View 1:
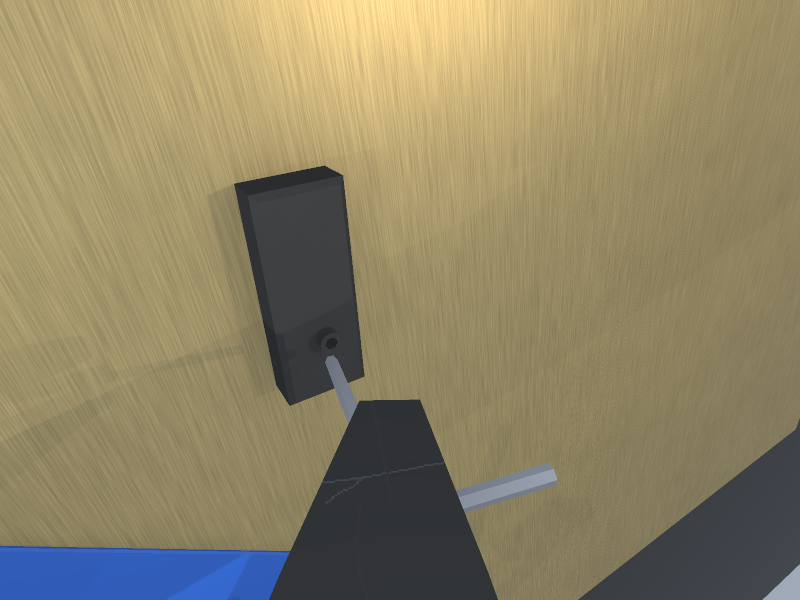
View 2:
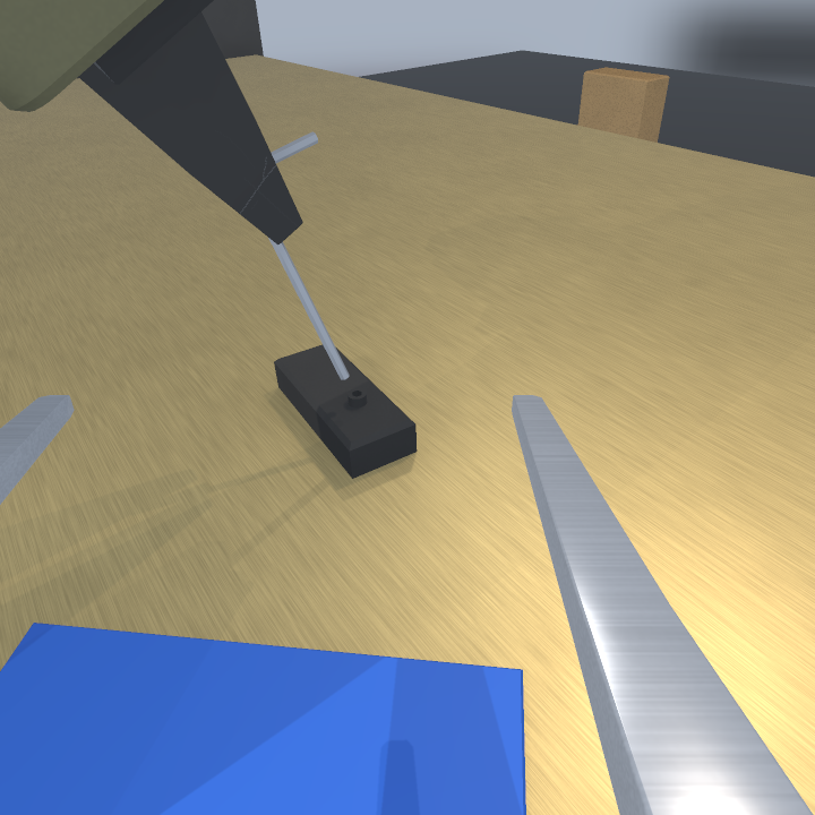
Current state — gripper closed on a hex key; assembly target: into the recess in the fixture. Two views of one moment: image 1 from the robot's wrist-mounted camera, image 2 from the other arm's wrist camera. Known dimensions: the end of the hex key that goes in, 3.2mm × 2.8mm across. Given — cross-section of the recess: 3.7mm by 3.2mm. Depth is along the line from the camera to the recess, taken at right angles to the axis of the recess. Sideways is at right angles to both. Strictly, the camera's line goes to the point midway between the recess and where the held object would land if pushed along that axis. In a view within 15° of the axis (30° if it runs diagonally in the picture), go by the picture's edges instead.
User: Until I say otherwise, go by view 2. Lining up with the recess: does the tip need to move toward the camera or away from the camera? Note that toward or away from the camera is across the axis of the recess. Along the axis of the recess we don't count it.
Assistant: Away
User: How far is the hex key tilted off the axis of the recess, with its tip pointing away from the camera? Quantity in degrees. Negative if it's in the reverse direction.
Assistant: -9
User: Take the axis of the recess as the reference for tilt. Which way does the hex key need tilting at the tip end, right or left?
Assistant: Left
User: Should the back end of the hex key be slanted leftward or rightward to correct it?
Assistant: It should be slanted rightward.
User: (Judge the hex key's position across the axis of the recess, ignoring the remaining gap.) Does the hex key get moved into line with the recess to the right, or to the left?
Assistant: right
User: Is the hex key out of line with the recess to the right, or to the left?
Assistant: left
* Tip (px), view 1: [331, 360]
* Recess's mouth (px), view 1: [331, 343]
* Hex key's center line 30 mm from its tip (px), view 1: [350, 408]
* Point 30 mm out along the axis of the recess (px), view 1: [385, 404]
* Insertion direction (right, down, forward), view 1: [-0.51, -0.40, 0.76]
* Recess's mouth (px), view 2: [356, 393]
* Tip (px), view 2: [345, 377]
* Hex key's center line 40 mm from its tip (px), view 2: [288, 265]
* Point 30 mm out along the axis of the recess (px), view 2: [349, 312]
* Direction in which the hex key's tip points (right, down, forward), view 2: [0.38, 0.80, 0.46]
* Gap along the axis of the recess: 7.5 mm
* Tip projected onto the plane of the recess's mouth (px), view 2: [347, 396]
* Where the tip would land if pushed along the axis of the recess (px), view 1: [319, 347]
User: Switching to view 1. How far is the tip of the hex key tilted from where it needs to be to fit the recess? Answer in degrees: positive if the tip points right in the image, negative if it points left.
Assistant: +6°
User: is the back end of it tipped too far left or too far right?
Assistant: left
